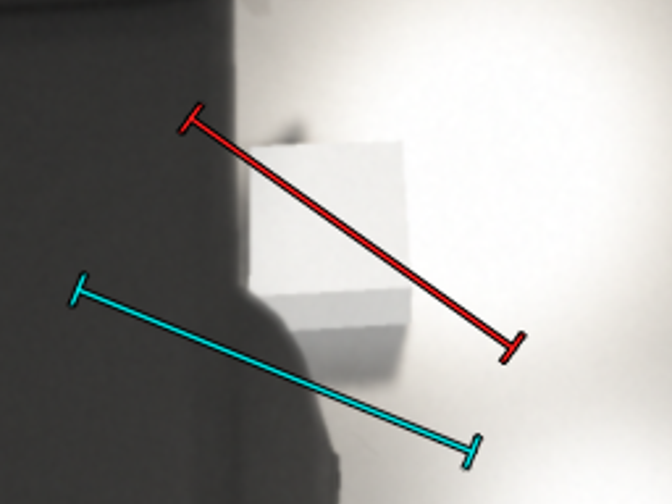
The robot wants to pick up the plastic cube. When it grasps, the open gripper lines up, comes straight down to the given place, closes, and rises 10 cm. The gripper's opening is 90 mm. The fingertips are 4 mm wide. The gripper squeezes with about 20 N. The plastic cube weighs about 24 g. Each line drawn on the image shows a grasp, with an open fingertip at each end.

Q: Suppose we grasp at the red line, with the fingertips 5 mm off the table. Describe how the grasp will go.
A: It slips out as the fingers close.
